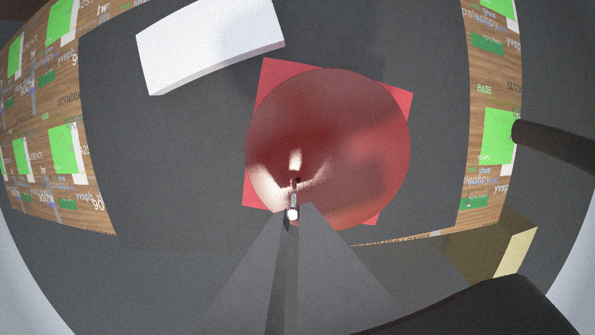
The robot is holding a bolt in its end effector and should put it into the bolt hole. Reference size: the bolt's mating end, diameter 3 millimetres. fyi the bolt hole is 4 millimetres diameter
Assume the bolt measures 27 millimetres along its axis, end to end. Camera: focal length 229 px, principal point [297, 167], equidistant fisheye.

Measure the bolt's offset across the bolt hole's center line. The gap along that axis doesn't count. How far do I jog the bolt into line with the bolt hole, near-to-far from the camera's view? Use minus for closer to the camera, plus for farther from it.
-8.0 mm
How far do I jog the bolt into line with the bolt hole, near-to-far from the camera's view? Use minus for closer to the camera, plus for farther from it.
-8.0 mm
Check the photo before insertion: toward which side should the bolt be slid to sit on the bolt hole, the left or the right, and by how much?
The right, 2.9 mm
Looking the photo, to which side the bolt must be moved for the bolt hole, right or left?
Right
